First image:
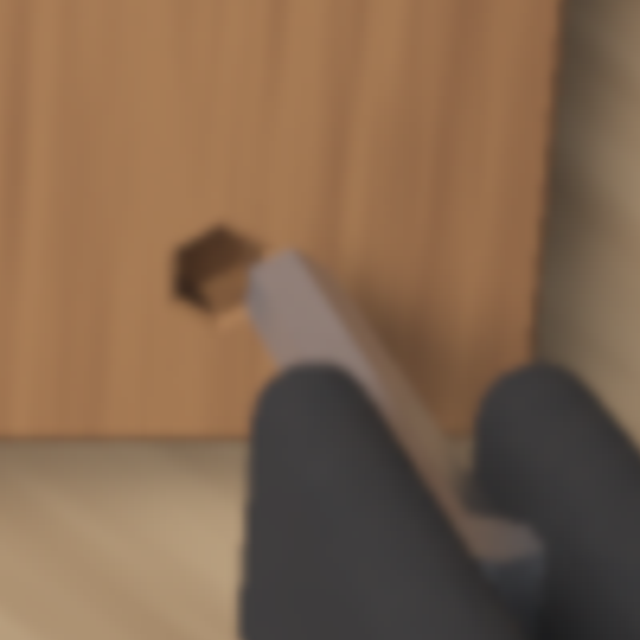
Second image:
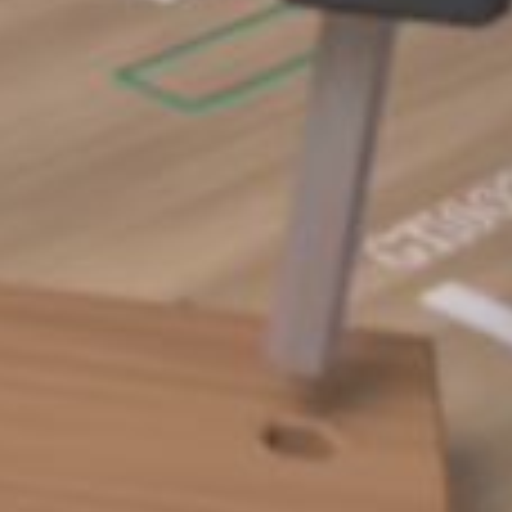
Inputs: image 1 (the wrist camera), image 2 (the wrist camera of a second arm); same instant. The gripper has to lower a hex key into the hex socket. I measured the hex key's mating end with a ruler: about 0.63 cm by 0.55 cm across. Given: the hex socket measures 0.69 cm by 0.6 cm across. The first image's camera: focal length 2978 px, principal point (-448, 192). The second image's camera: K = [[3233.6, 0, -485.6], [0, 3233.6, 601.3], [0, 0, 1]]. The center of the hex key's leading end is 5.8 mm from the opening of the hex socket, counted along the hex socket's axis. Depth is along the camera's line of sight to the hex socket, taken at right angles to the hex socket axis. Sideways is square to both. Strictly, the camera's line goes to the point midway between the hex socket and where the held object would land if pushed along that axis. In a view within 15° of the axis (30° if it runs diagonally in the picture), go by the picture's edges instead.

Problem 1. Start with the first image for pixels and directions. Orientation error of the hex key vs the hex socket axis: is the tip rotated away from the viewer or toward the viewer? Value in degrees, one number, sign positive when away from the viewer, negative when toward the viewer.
2
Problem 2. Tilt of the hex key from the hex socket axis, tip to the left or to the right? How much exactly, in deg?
0°
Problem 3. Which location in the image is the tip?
(287, 289)
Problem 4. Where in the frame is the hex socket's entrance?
(221, 276)
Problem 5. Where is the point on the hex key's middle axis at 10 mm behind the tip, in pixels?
(316, 336)
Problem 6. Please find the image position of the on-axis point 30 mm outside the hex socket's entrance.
(315, 441)
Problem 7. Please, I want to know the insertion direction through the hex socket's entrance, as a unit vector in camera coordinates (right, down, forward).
[0.02, -0.31, 0.95]
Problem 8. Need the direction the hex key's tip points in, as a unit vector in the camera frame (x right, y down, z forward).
[0.04, -0.28, 0.96]
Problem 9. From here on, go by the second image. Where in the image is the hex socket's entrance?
(301, 438)
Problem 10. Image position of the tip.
(299, 361)
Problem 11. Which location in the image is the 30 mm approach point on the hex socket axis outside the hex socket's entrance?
(366, 131)
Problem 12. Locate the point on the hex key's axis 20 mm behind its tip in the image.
(335, 159)
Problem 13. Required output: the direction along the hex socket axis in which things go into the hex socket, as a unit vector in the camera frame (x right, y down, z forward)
[-0.04, 0.82, 0.57]
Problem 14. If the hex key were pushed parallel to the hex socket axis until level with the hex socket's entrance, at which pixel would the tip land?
(287, 417)
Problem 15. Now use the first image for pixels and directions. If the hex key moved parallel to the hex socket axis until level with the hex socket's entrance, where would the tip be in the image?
(269, 261)
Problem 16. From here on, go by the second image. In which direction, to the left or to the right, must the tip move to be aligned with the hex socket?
Right
